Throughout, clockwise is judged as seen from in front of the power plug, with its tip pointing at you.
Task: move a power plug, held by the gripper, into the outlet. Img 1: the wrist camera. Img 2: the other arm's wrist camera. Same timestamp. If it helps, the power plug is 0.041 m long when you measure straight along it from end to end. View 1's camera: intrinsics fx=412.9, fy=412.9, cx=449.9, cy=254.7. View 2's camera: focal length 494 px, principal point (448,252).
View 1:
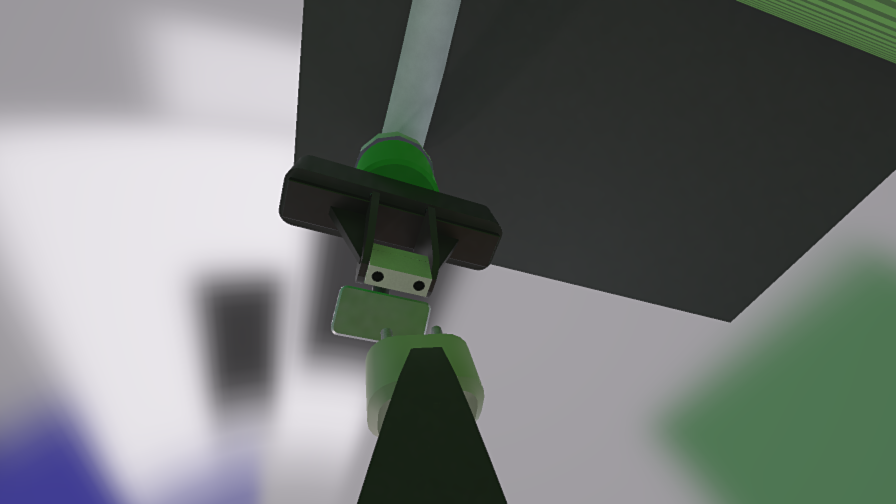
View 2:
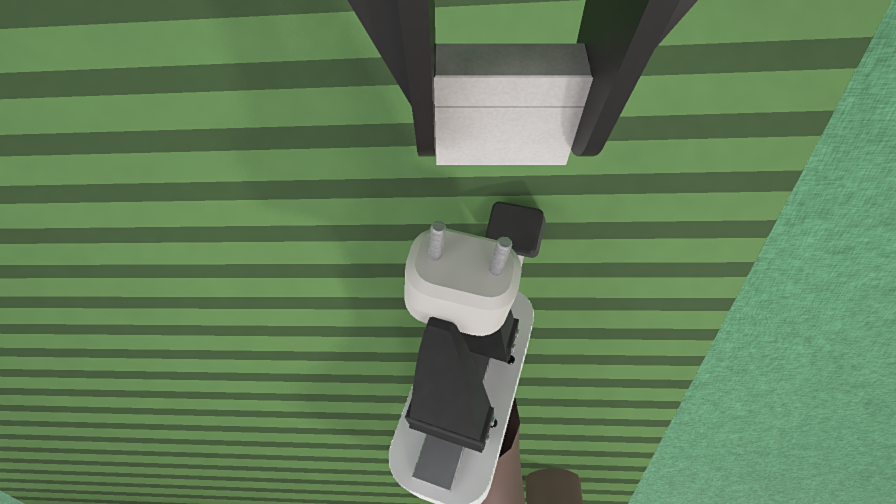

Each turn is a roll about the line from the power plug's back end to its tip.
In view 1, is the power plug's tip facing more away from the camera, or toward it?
away

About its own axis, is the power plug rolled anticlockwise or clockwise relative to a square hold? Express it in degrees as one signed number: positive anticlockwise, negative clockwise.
+6
